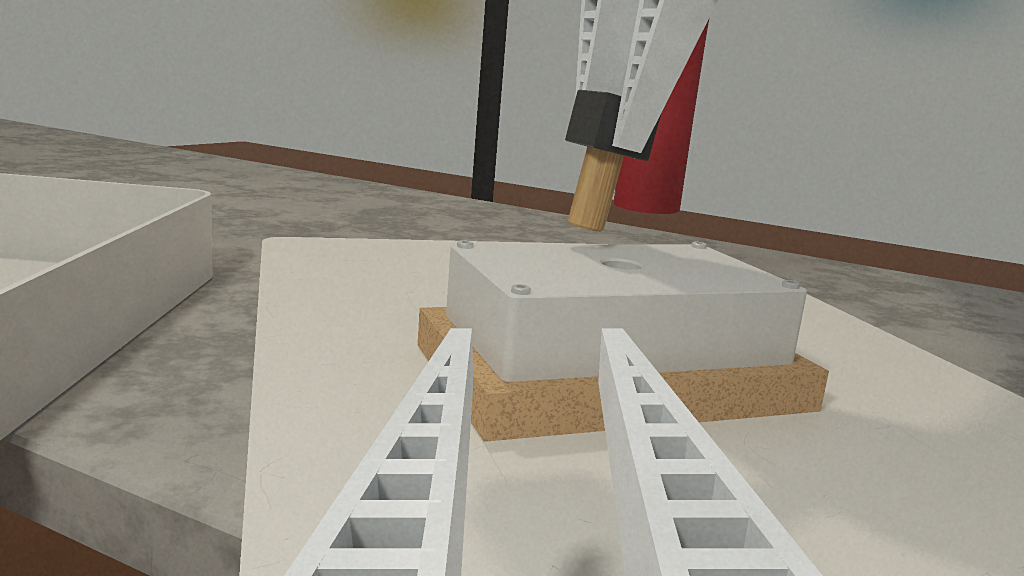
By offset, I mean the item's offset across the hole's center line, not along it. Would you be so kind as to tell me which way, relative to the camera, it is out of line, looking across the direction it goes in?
Away from the camera
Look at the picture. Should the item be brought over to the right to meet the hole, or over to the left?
right
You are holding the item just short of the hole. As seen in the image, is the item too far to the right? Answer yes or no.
No
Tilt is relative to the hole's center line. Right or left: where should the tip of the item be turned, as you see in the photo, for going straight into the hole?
right
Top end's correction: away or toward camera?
toward
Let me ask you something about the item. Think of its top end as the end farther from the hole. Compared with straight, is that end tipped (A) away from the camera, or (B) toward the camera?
A
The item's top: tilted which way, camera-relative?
Away from the camera.
